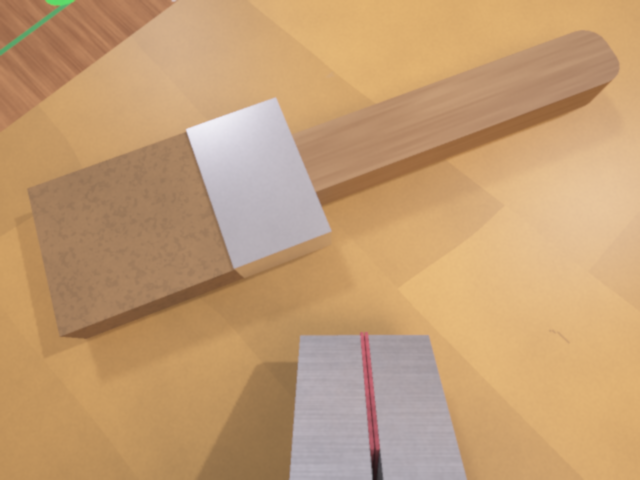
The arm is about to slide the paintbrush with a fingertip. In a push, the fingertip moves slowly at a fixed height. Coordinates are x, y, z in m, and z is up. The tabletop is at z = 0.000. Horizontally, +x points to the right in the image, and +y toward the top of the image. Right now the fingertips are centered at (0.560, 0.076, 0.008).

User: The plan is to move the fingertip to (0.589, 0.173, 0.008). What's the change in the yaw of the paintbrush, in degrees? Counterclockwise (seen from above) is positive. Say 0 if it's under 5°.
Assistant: 25
